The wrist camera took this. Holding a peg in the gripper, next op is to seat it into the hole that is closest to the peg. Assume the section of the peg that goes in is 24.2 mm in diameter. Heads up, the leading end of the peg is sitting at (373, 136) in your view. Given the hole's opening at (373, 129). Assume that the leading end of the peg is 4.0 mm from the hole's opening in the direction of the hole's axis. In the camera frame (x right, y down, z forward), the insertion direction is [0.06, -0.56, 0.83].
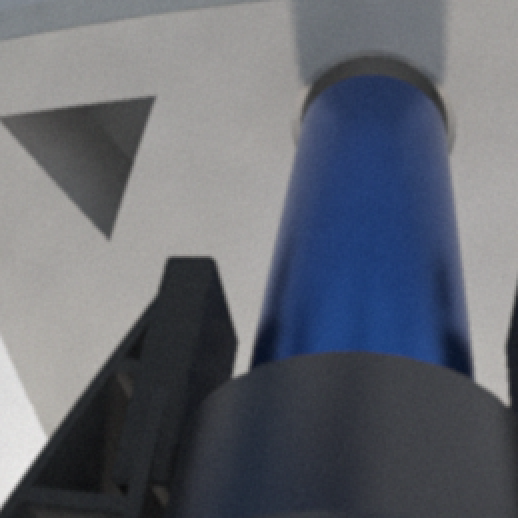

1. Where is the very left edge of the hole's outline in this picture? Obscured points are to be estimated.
(299, 121)

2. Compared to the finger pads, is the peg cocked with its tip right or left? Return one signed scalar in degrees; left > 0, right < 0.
1

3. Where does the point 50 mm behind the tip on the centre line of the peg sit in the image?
(363, 339)

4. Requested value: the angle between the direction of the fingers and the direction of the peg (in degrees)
13°

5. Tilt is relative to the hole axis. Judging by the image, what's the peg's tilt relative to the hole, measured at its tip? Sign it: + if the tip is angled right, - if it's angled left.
-2°

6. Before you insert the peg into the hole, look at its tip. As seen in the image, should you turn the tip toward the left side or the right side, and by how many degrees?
The right side, 2 degrees

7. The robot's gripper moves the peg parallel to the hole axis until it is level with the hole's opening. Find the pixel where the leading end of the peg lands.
(374, 127)

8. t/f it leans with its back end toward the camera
false

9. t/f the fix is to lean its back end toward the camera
true

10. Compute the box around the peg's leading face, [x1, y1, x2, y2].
[312, 81, 433, 188]
